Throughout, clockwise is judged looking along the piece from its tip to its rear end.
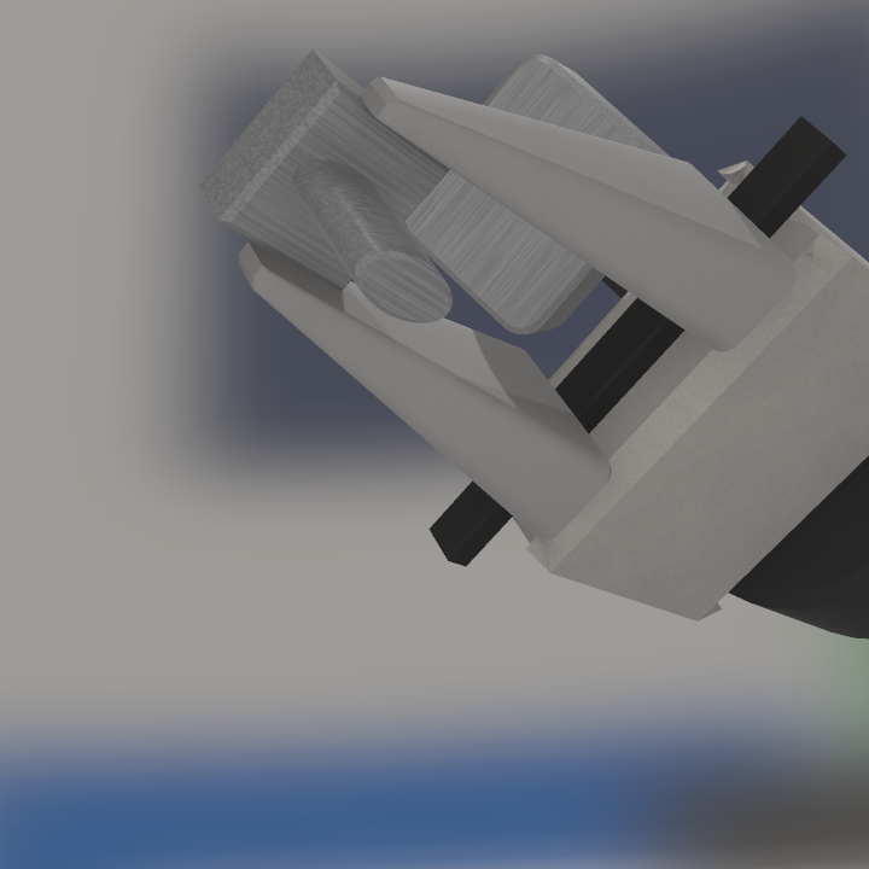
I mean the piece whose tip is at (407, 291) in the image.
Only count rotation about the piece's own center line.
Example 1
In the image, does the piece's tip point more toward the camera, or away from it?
toward

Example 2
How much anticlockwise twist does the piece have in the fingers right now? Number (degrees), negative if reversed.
-4

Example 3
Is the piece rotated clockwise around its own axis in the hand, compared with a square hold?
yes
